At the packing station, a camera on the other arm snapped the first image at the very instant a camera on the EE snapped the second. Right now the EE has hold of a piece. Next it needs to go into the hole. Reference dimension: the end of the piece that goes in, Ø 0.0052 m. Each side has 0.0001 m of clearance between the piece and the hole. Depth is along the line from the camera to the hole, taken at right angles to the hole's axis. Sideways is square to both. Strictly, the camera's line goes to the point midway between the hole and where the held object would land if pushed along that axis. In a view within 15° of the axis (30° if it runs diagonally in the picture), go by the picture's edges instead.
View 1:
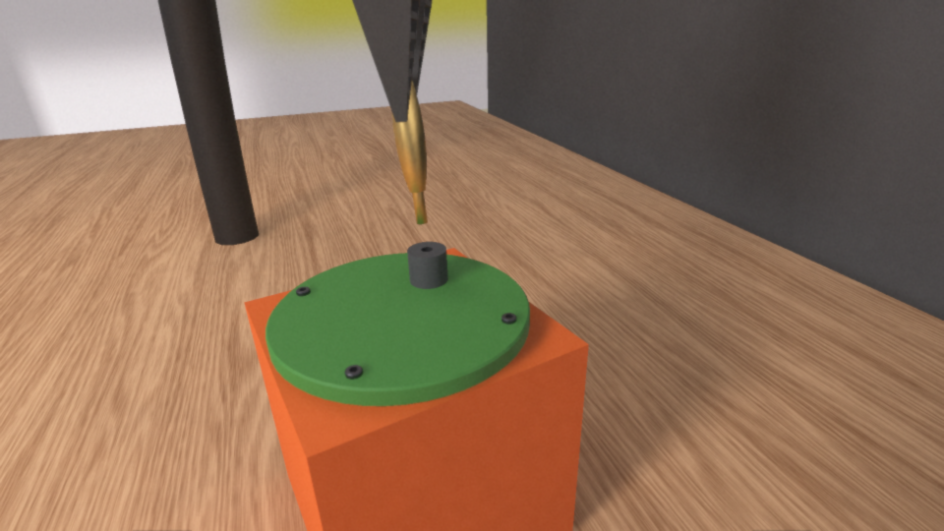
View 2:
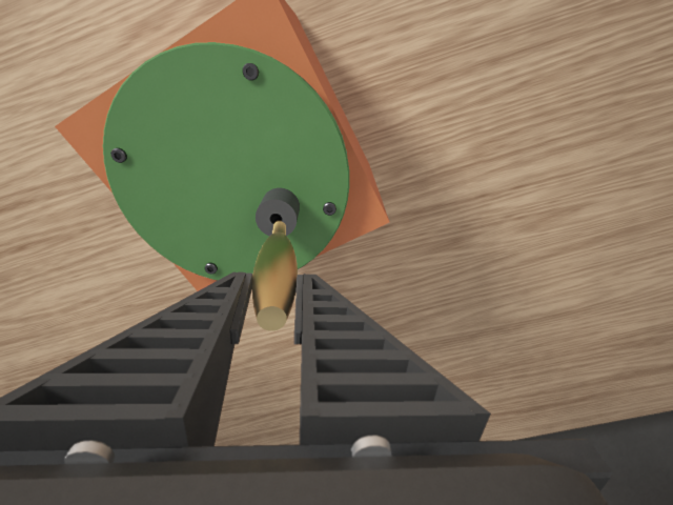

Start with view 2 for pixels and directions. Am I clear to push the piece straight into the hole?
Not yet. Swing the piece's rear end 4° to the left and 6° away from the viewer, pivoting on its tip. Shift the piece 2.5 mm to the left and 2.6 mm away from the viewer. Then push it straight in.
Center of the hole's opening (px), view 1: (426, 249)
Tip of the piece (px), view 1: (422, 222)
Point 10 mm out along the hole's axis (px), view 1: (425, 229)
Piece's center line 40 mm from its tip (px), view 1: (409, 133)
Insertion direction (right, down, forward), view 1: [0.03, 0.89, 0.45]
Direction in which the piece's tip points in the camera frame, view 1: [0.11, 0.93, 0.35]
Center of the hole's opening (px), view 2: (276, 219)
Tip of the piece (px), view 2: (279, 227)
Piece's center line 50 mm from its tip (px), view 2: (274, 288)
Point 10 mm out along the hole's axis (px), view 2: (272, 228)
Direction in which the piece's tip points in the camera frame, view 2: [-0.11, -0.40, 0.91]
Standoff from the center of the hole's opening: 11.8 mm
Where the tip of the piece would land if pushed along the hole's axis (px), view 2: (283, 216)
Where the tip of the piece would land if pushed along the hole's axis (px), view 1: (423, 246)
